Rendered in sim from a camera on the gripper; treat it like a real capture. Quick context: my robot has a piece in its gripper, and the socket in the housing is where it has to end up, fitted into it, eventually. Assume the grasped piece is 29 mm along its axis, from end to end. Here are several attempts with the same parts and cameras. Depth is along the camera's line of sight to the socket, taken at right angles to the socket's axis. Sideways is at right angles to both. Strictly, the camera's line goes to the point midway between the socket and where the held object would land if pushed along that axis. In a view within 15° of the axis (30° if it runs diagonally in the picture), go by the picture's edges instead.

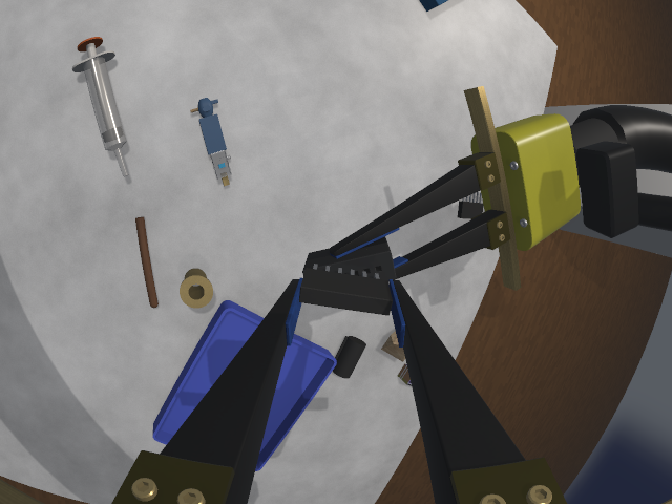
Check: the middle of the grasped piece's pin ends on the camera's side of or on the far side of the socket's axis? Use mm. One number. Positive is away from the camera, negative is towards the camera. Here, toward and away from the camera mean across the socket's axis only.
-4.5
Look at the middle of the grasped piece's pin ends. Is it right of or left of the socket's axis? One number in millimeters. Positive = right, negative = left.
-1.5
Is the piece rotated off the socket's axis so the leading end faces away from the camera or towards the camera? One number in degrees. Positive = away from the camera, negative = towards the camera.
0
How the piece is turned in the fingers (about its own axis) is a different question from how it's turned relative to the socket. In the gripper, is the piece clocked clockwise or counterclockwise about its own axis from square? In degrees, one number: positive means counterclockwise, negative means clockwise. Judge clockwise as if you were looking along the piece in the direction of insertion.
-9
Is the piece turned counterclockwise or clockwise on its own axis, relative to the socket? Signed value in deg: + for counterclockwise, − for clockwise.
-23
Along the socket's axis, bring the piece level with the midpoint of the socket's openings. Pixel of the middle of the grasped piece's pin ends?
(346, 265)

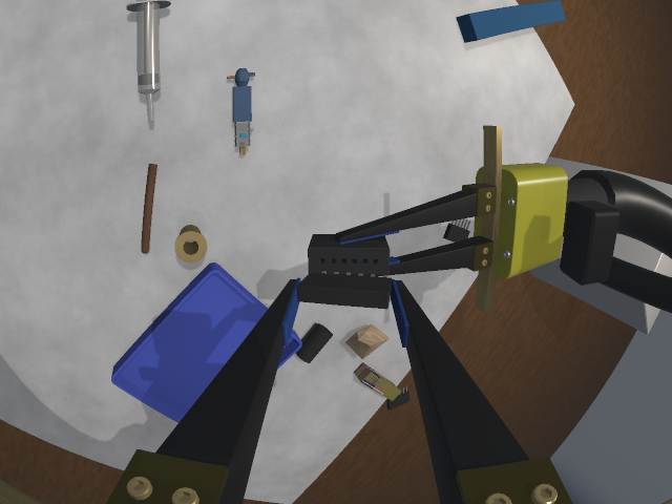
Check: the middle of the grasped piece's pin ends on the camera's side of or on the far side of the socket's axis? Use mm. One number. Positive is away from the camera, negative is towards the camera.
-2.5
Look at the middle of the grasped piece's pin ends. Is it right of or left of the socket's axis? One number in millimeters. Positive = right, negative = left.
2.5
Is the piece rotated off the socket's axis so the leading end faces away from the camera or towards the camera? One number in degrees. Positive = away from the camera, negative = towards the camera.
7
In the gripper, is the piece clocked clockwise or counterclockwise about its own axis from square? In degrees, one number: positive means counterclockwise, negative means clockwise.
-1
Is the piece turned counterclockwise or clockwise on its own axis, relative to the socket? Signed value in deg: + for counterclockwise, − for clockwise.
0
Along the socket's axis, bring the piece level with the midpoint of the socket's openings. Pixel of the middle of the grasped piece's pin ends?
(353, 256)

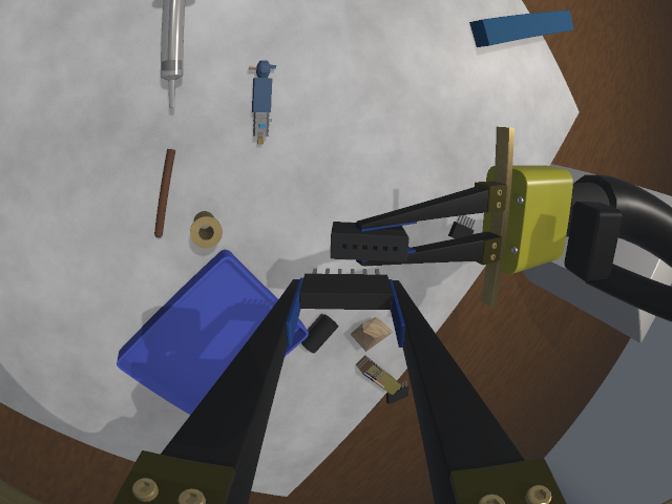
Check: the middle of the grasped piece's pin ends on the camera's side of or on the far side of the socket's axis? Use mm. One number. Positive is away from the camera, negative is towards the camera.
-1.8
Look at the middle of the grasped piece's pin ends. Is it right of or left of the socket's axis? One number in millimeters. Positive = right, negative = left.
-11.4
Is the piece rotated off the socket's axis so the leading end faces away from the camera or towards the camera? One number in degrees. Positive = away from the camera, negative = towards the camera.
0
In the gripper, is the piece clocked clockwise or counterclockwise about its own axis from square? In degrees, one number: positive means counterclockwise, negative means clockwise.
0
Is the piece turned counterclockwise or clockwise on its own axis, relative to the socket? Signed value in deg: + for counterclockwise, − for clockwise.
2
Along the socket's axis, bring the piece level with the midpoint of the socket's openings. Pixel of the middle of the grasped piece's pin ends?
(346, 246)

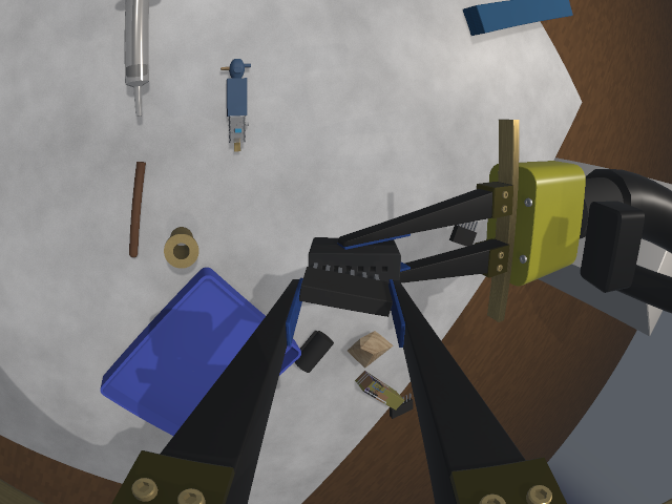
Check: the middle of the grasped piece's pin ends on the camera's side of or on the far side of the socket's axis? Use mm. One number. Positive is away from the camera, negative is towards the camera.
-0.9
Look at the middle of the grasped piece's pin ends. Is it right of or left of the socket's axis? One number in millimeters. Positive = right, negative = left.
-3.5
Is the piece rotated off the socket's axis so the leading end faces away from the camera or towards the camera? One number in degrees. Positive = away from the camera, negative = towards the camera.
0
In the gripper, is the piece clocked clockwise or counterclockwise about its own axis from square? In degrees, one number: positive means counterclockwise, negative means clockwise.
-11
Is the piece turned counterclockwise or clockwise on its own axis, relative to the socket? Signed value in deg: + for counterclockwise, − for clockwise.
-11
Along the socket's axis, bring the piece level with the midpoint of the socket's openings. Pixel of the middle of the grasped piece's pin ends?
(346, 267)

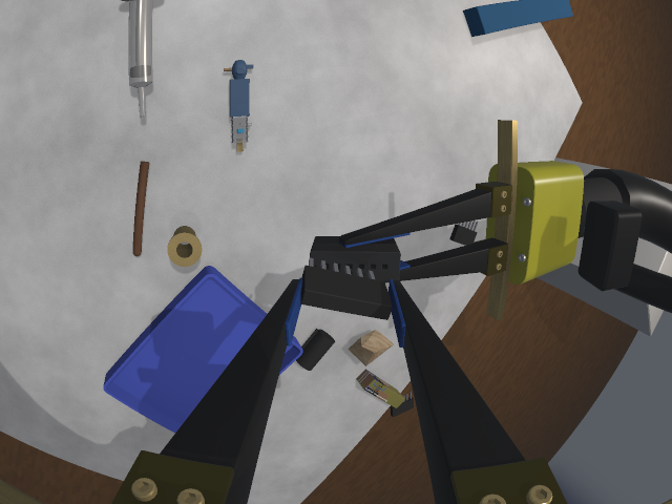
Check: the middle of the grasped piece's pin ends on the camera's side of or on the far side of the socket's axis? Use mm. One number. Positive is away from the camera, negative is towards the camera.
-3.1
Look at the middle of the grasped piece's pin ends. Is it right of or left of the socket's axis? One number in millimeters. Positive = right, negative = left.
-6.0
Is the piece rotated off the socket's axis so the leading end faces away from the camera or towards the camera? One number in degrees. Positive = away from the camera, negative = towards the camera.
-7
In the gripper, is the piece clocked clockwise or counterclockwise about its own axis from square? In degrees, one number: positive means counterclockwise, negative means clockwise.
-16
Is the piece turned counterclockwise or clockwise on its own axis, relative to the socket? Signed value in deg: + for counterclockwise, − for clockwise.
-15
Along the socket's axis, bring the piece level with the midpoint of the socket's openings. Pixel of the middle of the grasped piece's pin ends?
(341, 260)

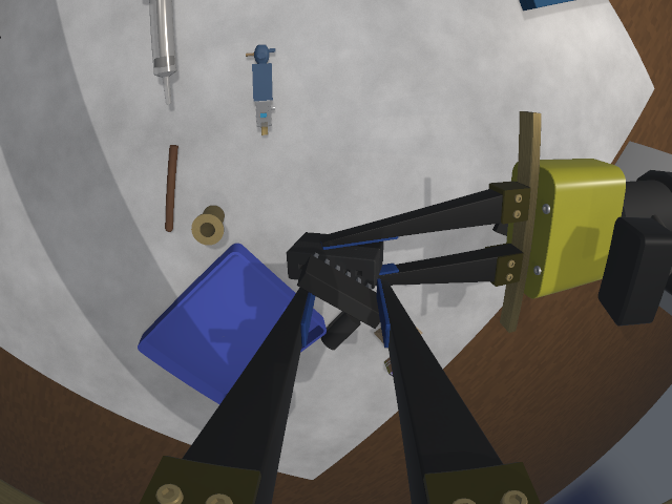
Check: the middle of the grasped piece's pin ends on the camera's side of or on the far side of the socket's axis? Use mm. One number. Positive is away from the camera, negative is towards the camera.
-4.7
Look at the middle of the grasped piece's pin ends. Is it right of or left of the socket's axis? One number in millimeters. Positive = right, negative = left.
4.8
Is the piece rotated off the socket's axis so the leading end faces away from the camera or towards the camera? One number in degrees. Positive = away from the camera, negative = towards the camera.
11
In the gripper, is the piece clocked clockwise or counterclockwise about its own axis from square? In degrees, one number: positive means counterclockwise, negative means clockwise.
-31
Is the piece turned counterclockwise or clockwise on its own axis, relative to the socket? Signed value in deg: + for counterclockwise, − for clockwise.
-31
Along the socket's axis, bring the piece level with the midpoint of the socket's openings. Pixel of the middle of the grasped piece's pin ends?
(344, 267)

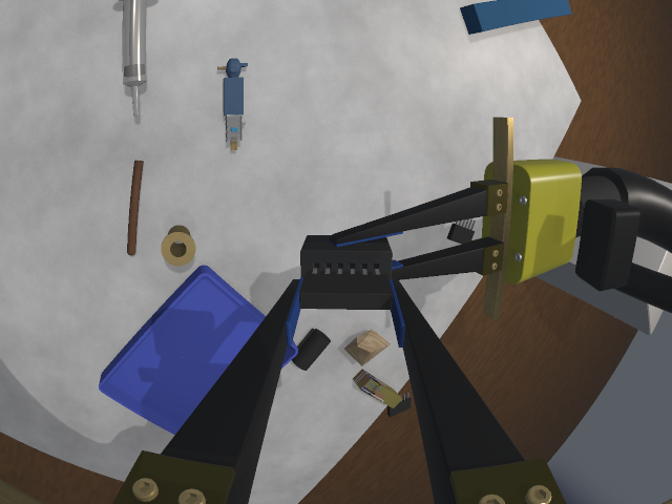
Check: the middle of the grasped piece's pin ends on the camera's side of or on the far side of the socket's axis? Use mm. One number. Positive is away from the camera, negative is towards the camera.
0.0
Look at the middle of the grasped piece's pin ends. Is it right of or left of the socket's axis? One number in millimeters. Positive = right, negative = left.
0.0
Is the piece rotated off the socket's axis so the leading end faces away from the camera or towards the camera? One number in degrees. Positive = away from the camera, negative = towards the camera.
0
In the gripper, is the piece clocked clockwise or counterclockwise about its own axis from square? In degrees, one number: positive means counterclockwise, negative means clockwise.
0
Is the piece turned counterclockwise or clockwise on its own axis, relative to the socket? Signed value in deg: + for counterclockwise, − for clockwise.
0
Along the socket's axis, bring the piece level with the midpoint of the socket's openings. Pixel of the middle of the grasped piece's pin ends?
(346, 266)

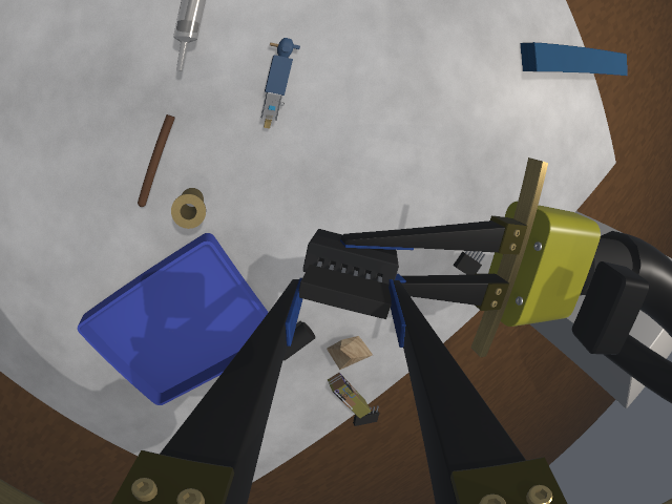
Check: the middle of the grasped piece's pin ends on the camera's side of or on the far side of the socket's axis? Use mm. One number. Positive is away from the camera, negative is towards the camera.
0.0
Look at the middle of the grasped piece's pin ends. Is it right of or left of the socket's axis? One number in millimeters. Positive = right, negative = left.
0.2
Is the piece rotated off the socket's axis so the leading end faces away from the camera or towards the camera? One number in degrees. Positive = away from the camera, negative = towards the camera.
0
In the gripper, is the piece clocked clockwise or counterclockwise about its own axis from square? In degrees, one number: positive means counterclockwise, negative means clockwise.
-13
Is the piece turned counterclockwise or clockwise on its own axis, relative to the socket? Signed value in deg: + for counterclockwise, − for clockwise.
0
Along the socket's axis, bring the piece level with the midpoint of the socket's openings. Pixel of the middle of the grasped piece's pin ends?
(350, 268)
